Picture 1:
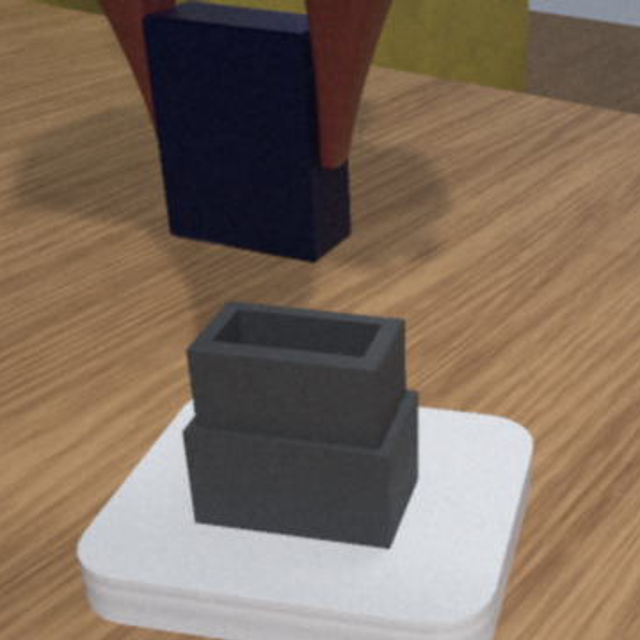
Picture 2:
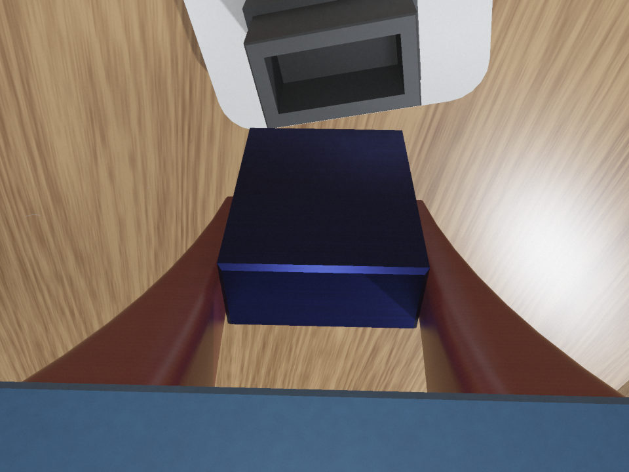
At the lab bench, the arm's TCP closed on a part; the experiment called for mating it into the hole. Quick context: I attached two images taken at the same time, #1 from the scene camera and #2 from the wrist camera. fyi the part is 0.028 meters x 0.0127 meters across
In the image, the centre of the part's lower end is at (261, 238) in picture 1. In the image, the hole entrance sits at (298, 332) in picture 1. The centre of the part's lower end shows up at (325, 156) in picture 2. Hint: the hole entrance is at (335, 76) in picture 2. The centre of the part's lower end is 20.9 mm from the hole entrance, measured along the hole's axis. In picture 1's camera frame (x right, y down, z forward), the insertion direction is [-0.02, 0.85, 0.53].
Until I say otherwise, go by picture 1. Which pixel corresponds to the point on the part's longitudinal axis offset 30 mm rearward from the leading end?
(245, 59)
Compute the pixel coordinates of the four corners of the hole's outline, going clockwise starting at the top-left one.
(238, 309), (382, 324), (363, 357), (211, 340)
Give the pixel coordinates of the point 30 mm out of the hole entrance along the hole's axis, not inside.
(287, 176)
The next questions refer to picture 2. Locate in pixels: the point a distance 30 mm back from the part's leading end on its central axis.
(322, 267)
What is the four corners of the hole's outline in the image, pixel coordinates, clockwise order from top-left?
(263, 57), (400, 33), (404, 94), (278, 114)
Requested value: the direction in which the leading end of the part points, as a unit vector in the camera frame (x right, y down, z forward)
[0.03, -0.67, 0.74]
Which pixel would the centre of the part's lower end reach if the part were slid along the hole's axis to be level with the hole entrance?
(326, 104)
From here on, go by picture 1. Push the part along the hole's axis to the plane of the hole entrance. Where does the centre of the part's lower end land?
(270, 346)
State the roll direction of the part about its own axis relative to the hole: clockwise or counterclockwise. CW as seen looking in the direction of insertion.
Clockwise
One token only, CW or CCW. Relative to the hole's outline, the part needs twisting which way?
CCW
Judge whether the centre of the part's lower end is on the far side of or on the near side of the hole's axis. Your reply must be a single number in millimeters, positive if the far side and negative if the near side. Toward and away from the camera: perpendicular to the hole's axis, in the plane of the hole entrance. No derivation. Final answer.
-4.7
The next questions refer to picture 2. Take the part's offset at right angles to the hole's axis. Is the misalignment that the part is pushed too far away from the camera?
Yes
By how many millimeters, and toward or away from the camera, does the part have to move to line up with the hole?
6.7 mm toward the camera.
